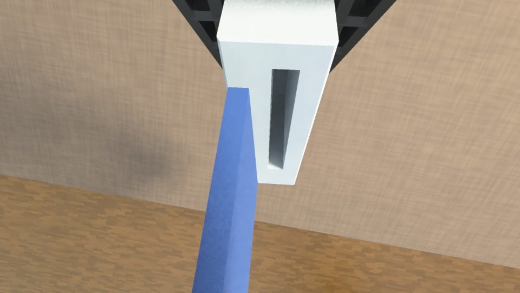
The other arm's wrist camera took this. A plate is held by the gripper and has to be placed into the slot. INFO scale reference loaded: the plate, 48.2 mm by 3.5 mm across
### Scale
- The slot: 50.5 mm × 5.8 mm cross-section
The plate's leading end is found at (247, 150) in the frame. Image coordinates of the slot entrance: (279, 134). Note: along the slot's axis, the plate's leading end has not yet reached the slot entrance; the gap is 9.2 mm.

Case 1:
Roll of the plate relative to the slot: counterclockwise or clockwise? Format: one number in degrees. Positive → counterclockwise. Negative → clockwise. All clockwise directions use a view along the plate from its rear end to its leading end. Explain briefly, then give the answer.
Across its leading end, its midline runs from (241, 149) to (254, 150)
Matched to the slot, that would run from (241, 149) to (254, 150)
So it's rolled about 0°
So: 0
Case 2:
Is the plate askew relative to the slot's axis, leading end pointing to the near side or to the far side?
Near side
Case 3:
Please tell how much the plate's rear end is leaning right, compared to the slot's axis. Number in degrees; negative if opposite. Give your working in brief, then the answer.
Leading end at (247, 150)
30 mm back along its center line: (232, 286)
If it were straight, that would be at (233, 286)
The difference has a component of 1.8 px left
At about 5.08 px/mm, that's 1.8 / 5.08 = 0.4 mm
Its rear end leans asin(0.4 / 30) = 1° that way, so its leading end points right
So: -1
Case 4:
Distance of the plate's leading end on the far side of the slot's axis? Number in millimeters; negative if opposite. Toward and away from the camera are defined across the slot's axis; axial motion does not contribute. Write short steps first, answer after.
Leading end at (247, 150), slot at (279, 134)
Gap along the axis ≈ 9.2 mm
Pushed straight in, it lands at (251, 119)
Its miss has a component of 12.7 px to the near side
Scale that way ≈ 1.96 px/mm
Offset = 12.7 / 1.96 = 6.5 mm
So: -6.5
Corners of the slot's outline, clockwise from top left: (271, 68), (300, 70), (283, 169), (267, 168)
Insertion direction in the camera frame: [0.07, -0.88, 0.48]
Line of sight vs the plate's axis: 65 deg
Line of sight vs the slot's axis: 58 deg
